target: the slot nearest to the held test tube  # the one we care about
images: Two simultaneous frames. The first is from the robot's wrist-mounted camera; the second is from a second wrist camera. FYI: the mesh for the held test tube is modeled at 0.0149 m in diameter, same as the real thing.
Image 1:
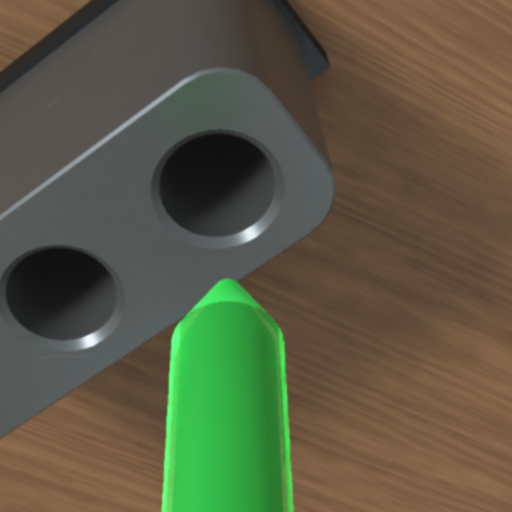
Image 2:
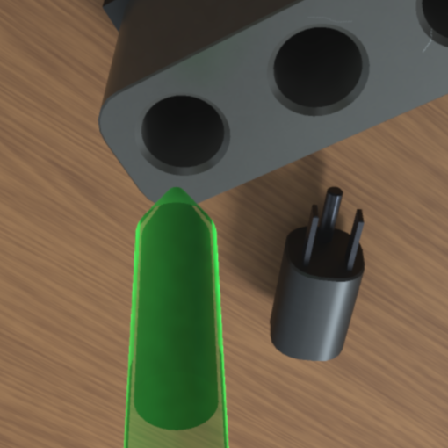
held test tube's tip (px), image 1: (227, 289)
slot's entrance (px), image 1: (217, 190)
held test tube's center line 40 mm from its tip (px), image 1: (227, 484)
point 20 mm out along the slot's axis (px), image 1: (225, 259)
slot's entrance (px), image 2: (182, 135)
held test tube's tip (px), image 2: (176, 194)
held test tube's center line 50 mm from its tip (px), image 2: (176, 378)
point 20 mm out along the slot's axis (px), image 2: (176, 187)
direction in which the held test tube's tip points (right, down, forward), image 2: [0.00, -0.63, 0.77]
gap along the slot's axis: 25.1 mm
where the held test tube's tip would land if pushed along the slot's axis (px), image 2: (182, 128)
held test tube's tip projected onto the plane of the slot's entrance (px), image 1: (218, 201)
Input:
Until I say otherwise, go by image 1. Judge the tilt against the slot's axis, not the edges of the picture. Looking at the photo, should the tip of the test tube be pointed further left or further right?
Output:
It should be pointed further left.
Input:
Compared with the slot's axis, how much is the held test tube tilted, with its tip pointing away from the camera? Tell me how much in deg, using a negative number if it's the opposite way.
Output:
-1
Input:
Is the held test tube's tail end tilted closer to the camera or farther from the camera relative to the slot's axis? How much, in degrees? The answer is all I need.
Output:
farther, 1 degree
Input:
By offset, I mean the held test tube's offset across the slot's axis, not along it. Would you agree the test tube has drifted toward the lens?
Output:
No
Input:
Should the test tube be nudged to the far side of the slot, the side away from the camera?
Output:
No
